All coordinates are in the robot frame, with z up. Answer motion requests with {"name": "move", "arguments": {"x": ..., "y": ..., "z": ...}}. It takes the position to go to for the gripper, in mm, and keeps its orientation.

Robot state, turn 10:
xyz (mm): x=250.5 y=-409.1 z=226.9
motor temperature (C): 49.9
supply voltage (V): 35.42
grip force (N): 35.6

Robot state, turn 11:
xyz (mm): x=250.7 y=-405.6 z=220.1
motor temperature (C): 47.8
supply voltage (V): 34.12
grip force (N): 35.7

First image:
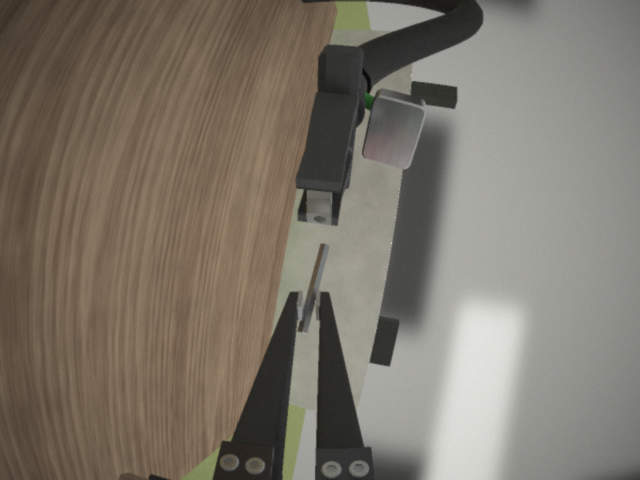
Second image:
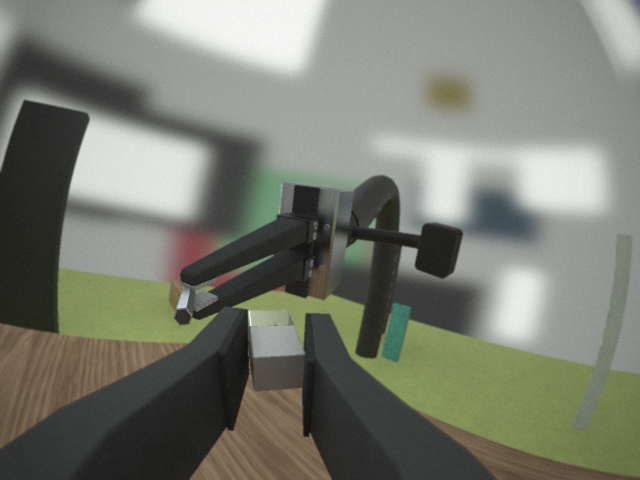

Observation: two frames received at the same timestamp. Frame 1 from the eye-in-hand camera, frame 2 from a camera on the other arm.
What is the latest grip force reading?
35.7 N
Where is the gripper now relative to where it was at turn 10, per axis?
x=0.2 y=3.5 z=-6.8
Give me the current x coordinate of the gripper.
250.7
